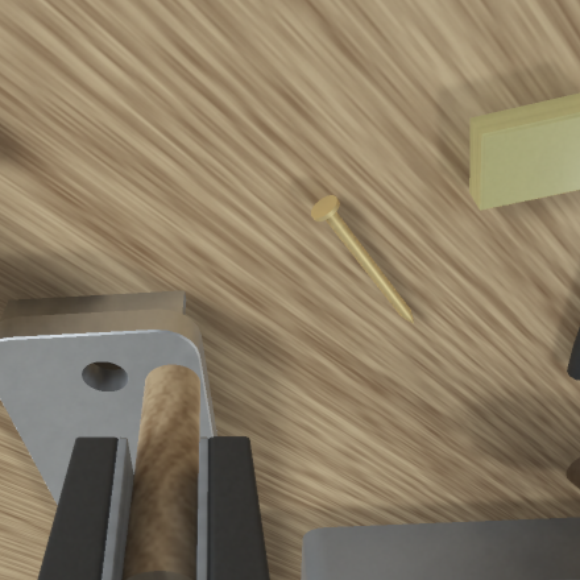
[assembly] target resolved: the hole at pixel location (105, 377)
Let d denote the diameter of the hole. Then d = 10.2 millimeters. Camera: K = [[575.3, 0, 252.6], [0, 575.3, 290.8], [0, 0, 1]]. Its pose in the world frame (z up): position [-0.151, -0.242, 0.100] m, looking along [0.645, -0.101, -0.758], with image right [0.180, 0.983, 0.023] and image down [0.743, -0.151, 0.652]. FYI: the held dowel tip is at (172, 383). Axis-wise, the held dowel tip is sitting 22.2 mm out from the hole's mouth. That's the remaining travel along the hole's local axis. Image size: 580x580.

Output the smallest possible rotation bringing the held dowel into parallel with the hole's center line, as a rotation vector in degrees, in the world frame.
[2, 2, 0]
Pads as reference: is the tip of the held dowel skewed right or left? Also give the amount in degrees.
0°
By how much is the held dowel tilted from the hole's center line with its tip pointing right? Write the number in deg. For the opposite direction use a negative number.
-1
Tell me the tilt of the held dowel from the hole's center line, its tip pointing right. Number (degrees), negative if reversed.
-1
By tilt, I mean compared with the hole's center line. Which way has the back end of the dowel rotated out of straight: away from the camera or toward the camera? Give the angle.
Toward the camera, 3°
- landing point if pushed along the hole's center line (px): (182, 296)
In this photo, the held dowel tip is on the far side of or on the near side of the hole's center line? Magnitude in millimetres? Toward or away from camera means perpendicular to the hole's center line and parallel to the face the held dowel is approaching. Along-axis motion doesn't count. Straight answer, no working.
near side, 27.4 mm
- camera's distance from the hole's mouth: 13.3 cm
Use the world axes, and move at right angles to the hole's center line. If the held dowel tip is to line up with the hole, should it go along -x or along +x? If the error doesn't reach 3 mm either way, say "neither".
+x
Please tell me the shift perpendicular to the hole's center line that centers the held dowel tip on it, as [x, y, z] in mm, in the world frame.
[19.7, -22.9, 0.0]
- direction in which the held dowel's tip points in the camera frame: [-0.06, -0.62, 0.78]
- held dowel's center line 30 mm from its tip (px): (160, 562)
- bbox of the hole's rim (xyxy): [81, 361, 128, 391]
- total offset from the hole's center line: 30.2 mm
